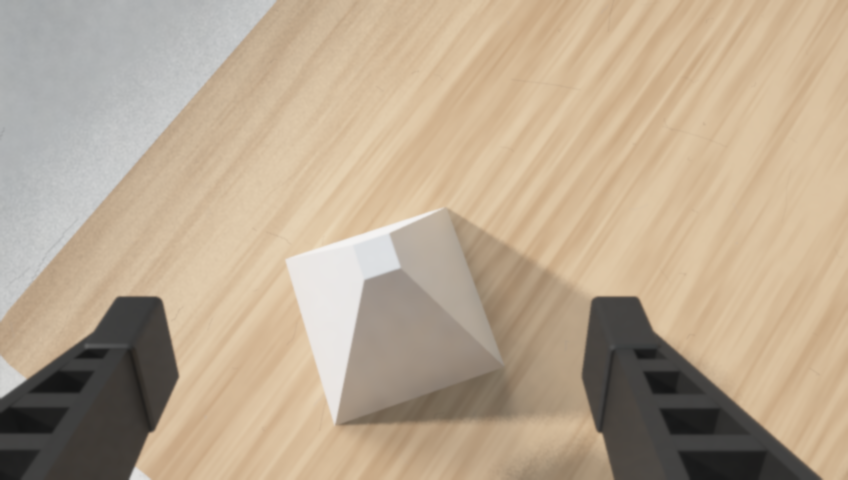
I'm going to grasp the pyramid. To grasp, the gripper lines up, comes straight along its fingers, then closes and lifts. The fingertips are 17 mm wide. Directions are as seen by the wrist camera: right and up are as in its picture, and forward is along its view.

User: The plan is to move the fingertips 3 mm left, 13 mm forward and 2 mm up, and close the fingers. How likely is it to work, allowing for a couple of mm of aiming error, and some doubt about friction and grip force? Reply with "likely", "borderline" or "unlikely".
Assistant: unlikely
